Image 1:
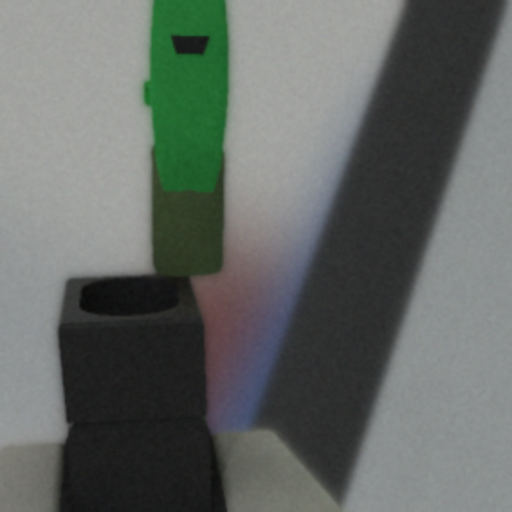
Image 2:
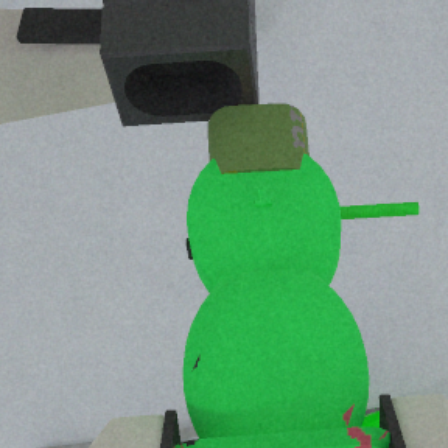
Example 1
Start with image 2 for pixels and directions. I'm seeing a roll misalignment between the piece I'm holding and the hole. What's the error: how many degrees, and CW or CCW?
2.6° CW

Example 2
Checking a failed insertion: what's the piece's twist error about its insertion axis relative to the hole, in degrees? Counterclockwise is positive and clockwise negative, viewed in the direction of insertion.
-2.6°

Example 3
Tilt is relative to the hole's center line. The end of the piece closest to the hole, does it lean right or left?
It leans left.

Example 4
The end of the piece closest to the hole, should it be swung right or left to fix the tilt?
It should be swung right.

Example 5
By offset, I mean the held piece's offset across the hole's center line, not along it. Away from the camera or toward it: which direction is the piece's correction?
Toward the camera.

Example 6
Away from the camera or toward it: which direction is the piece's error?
Away from the camera.

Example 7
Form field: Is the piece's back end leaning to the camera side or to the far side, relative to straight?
The back end leans 2.6° to the far side.

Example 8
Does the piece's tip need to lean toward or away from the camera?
It needs to lean away from the camera.

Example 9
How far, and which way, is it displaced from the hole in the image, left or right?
9 mm right
